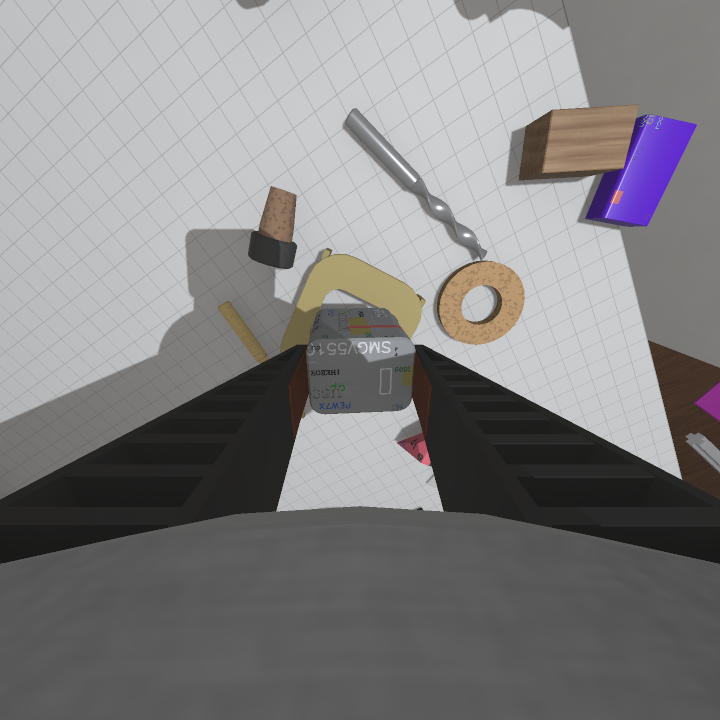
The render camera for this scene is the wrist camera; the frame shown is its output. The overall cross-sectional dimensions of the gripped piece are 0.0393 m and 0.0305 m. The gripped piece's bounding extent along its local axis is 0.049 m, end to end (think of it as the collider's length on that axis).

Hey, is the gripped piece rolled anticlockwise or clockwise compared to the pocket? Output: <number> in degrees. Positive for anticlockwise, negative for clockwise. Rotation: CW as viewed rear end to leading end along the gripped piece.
26

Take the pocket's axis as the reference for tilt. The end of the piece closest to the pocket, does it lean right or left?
It leans left.

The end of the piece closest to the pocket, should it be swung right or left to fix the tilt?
It should be swung right.

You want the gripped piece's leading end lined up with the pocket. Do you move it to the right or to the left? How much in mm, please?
0 mm

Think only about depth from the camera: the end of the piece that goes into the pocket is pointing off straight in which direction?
Away from the camera

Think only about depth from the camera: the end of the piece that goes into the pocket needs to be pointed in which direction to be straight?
Toward the camera

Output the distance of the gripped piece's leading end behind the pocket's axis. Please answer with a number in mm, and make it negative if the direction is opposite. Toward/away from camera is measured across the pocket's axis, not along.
-1
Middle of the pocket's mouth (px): [354, 330]
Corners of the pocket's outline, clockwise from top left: [331, 283], [404, 319], [374, 371], [305, 340]
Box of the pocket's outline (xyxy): [305, 283, 404, 371]
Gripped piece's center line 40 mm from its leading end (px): [359, 368]
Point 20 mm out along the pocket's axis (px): [353, 342]
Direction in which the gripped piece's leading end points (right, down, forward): [-0.08, -0.36, 0.93]
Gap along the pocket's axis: 13 mm
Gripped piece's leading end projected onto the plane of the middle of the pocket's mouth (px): [354, 329]
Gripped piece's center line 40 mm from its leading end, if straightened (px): [351, 370]
